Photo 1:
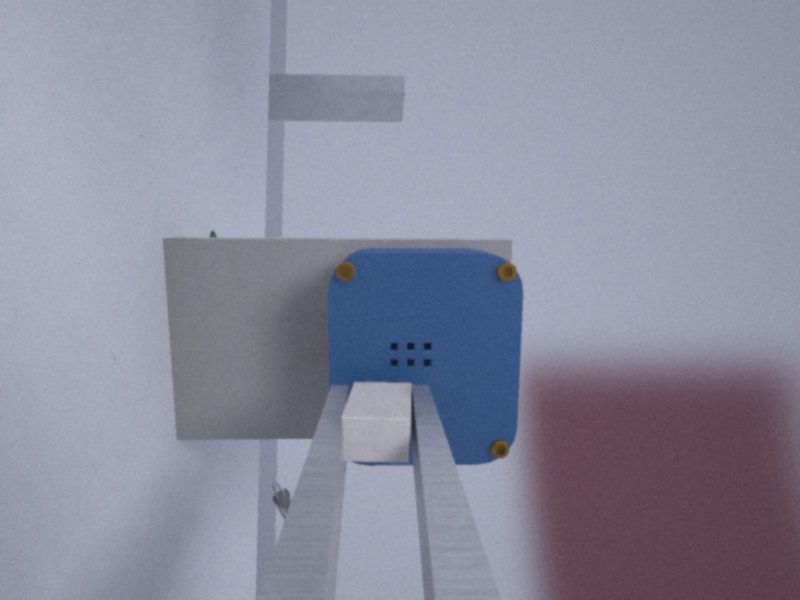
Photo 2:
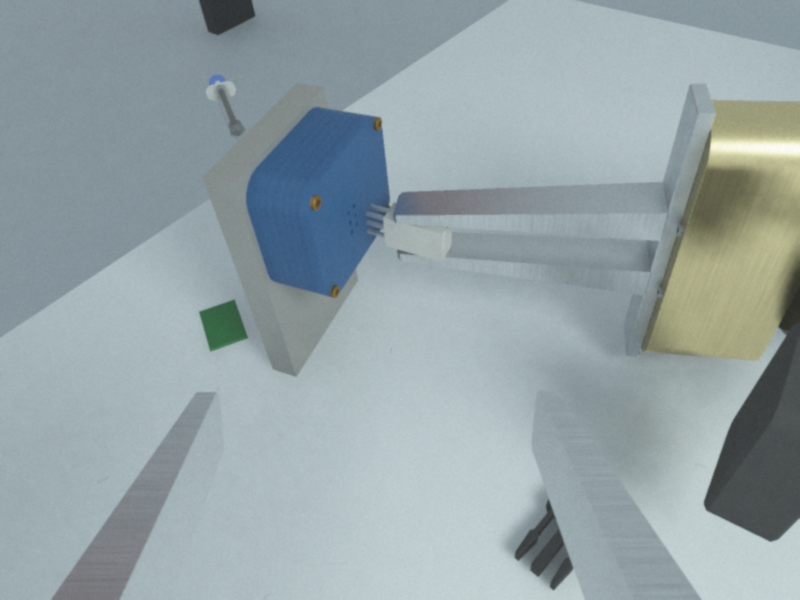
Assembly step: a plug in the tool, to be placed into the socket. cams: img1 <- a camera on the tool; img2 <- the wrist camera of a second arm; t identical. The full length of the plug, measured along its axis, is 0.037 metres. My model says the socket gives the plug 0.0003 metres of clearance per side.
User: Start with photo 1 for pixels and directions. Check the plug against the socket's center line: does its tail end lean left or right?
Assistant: Left

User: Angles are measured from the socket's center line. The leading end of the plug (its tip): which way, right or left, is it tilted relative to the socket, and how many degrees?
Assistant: Right, 4°

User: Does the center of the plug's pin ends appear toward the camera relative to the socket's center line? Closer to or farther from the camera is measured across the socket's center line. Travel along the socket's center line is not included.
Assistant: No

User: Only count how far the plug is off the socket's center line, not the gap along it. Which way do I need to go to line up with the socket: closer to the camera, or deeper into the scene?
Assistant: Closer to the camera.

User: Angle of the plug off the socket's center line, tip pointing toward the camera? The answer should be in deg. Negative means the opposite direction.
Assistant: -1

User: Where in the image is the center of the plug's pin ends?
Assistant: (384, 390)

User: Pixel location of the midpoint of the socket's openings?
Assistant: (410, 355)

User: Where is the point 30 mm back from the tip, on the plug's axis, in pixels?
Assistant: (378, 428)

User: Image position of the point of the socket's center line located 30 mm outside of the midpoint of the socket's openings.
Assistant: (417, 385)

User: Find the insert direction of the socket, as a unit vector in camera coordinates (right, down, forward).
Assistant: [-0.03, -0.17, 0.99]

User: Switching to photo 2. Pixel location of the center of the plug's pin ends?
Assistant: (369, 218)

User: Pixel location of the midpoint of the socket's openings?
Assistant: (353, 219)

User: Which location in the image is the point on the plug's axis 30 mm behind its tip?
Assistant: (431, 235)

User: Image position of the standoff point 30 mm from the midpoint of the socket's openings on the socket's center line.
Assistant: (418, 233)

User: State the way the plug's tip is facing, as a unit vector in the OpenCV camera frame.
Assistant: [-0.92, -0.29, 0.27]

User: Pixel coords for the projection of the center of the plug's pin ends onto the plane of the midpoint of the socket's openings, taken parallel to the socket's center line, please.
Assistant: (366, 217)

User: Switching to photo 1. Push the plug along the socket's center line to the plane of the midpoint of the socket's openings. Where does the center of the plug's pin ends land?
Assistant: (384, 389)
